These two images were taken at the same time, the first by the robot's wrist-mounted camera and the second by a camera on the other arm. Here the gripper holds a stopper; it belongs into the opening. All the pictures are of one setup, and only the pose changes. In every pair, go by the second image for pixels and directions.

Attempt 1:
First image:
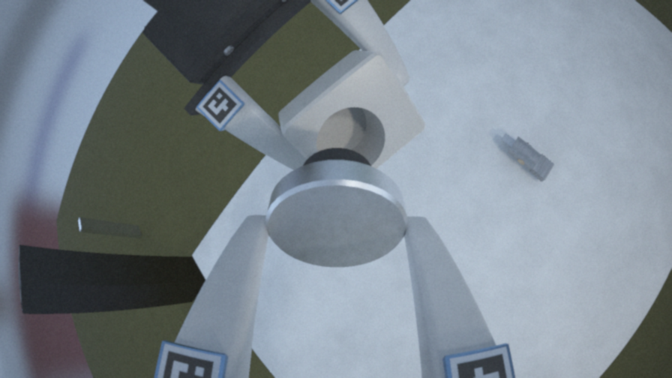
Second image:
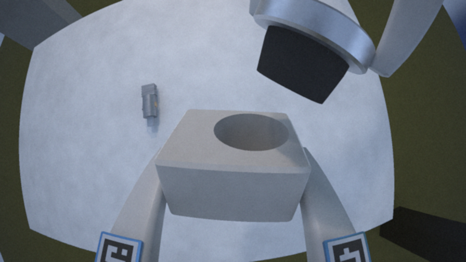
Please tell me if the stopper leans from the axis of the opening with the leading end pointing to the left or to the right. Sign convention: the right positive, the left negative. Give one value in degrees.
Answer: -20
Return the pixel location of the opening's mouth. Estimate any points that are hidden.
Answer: (251, 129)

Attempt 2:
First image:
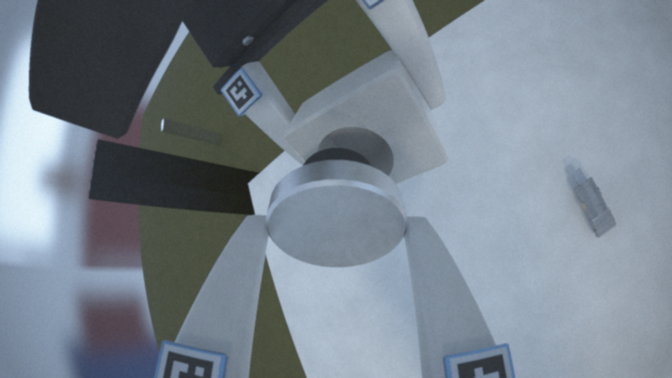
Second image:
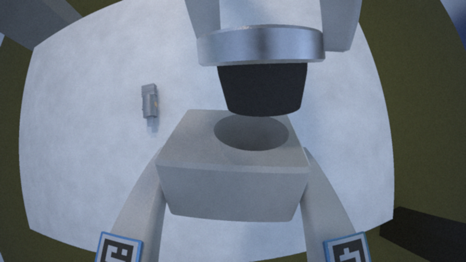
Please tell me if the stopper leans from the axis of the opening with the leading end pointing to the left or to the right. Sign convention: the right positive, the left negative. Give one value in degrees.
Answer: 7
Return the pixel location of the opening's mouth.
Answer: (251, 129)

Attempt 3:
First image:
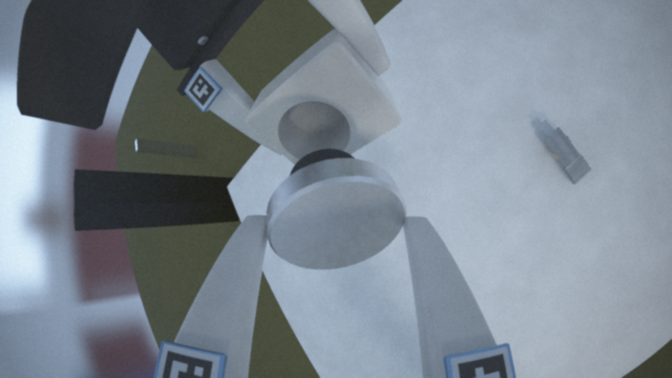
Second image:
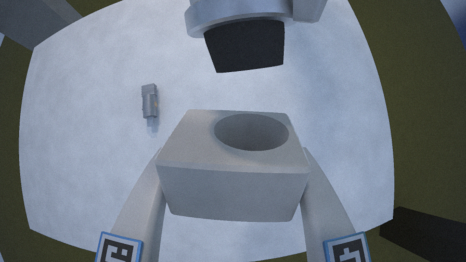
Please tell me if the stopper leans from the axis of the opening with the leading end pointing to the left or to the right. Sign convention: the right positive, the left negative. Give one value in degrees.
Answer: 10
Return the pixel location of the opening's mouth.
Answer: (251, 129)

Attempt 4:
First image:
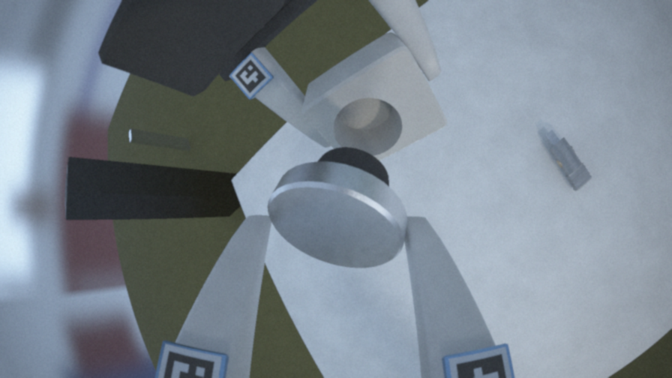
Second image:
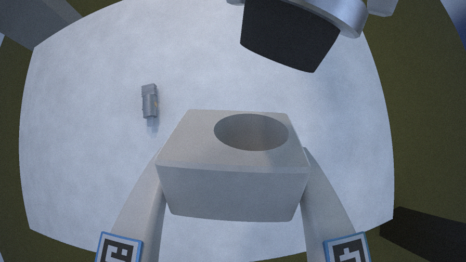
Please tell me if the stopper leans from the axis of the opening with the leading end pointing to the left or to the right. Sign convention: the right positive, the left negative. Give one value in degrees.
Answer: -16
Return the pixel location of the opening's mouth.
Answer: (251, 129)

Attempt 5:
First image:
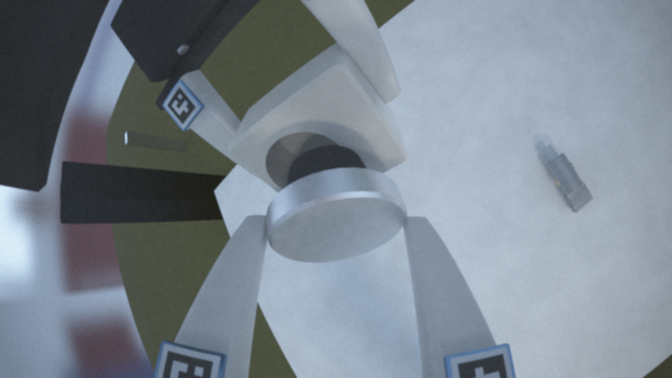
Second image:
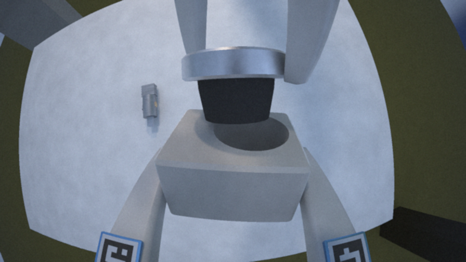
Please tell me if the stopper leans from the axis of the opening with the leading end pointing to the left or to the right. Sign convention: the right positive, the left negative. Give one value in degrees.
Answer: 4
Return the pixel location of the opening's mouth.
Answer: (251, 129)
